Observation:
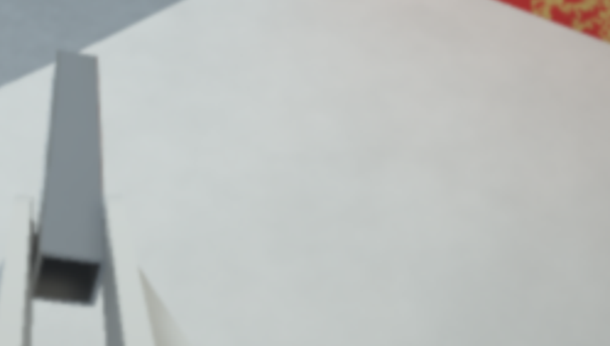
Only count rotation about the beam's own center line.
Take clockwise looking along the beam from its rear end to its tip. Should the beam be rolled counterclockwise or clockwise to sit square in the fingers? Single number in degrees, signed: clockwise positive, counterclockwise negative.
-9
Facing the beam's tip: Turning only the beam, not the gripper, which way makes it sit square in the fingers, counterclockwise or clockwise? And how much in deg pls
9° clockwise
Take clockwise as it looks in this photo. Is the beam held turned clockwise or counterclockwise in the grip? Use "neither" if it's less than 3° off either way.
clockwise
